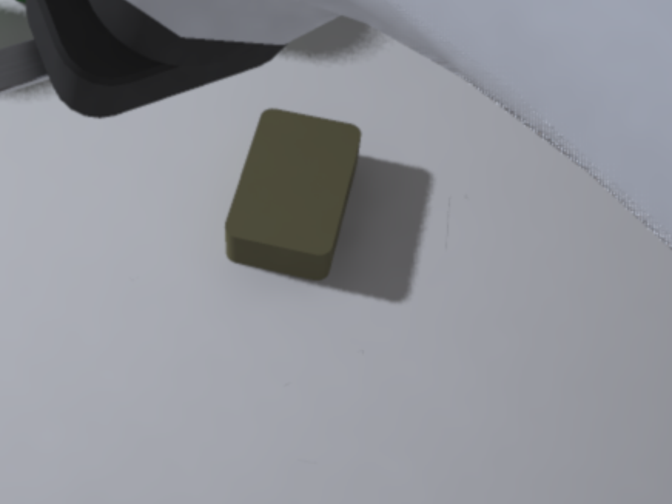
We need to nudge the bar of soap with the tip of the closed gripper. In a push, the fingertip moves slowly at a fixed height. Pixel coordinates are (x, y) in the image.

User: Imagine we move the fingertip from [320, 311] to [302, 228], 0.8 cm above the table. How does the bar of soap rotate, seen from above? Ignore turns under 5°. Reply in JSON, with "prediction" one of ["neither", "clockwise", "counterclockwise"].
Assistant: {"prediction": "neither"}
